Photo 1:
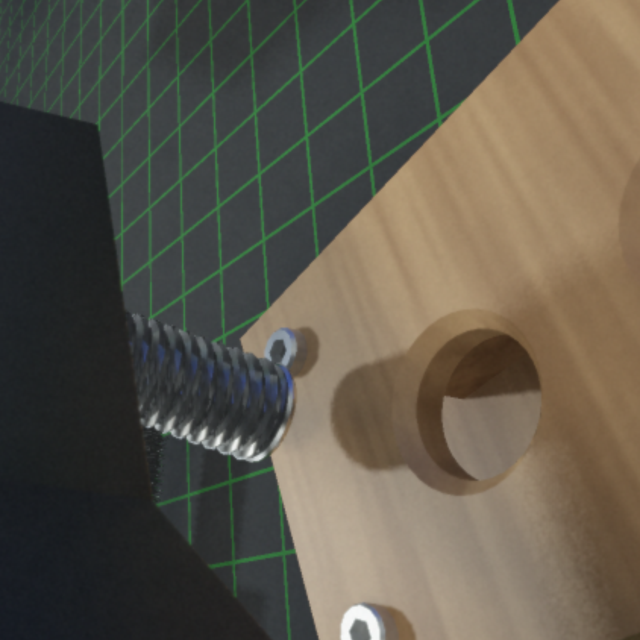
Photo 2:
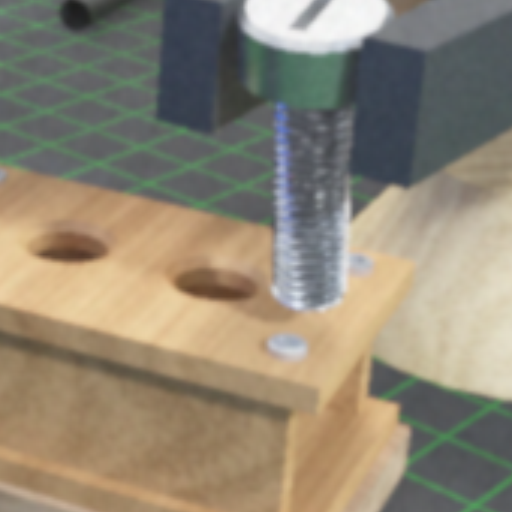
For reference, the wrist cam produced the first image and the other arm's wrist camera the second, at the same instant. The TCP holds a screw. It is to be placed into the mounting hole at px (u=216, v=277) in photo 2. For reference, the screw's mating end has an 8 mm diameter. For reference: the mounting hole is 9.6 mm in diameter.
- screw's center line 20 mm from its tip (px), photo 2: (312, 130)
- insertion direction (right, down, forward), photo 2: [-0.05, 0.94, 0.34]
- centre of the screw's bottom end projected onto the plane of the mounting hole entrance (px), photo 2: (305, 325)
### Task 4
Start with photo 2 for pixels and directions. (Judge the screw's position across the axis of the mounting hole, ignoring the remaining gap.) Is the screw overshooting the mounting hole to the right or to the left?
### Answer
right
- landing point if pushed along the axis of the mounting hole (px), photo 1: (314, 422)
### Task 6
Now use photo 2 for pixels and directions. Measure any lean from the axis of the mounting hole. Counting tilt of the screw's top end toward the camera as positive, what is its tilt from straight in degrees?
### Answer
10°
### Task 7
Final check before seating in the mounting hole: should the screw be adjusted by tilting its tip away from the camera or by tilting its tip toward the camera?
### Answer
It should be adjusted by tilting its tip 10° toward the camera.
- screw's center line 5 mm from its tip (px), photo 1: (208, 393)
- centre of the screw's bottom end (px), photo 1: (267, 414)
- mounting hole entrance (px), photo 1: (460, 400)
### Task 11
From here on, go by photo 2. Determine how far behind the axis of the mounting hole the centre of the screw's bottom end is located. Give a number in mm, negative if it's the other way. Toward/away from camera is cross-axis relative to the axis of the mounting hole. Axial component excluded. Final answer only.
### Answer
-10
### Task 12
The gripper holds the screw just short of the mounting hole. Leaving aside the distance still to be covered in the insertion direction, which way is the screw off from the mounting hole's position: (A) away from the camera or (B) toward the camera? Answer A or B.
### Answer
B
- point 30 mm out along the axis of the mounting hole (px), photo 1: (9, 313)
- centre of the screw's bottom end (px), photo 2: (308, 291)
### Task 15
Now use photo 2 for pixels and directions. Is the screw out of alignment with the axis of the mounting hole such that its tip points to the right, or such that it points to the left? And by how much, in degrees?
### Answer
4° right
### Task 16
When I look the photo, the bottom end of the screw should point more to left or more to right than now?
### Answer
left
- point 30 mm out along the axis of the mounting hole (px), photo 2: (236, 24)
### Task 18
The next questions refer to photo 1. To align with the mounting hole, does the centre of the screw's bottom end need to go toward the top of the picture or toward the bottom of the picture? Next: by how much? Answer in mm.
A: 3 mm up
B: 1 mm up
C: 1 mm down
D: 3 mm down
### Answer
A
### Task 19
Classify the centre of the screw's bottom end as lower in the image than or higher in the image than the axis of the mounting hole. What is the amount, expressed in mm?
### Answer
3 mm lower
